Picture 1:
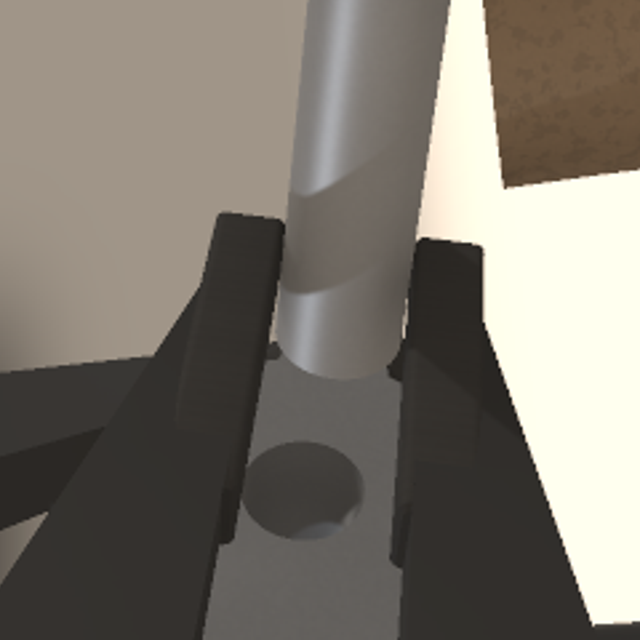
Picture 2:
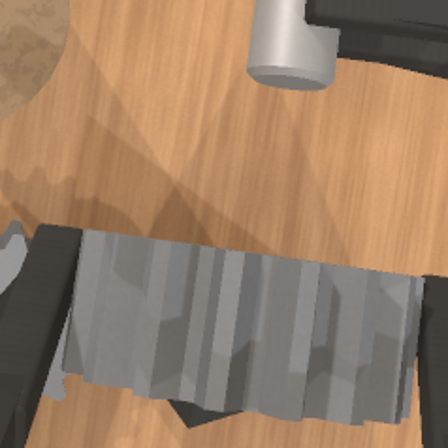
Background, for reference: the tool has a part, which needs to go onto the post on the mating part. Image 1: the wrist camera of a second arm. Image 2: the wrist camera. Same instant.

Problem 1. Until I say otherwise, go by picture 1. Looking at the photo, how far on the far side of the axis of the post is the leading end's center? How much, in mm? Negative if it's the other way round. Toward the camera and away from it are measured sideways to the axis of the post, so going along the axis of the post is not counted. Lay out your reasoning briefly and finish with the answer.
Picture 1: leading end at (303, 489), post at (337, 340)
Picture 2: leading end at (252, 252), post at (289, 82)
Let g be the gap along the axis, d the offset away from picture 1's camera, and s the offset to the right in picture 1
s ≈ -1.8 mm
In picture 1 it looks 16.7 mm out along the axis: 0.72 g - 0.69 d = 16.7
In picture 2 it looks -2.3 mm across the axis (right is positive): -0.98 d - 0.22 s = -2.3
Solving: g = 25.8 mm, d = 2.8 mm
Answer: 2.8
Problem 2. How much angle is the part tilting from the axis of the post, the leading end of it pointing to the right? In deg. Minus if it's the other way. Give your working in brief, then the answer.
Leading end at (303, 489)
10 mm back along its center line: (300, 549)
If it were straight, that would be at (296, 549)
The difference has a component of 3.9 px to the right
At about 8.55 px/mm, that's 3.9 / 8.55 = 0.5 mm
Its back end leans asin(0.5 / 10) = 3° that way, so its leading end points to the left
Answer: -3
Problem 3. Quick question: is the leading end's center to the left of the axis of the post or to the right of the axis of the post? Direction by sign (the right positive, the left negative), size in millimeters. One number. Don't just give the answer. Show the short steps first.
Leading end at (303, 489), post at (337, 340)
Gap along the axis ≈ 25.8 mm
Pushed straight on, it lands at (322, 319)
Its miss has a component of 16.9 px to the left
Scale that way ≈ 9.42 px/mm
Offset = 16.9 / 9.42 = 1.8 mm
Answer: -1.8
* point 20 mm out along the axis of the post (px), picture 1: (320, 474)
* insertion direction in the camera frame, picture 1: [0.10, -0.88, -0.47]
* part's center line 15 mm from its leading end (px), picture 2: (237, 359)
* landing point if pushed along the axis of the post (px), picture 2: (274, 78)
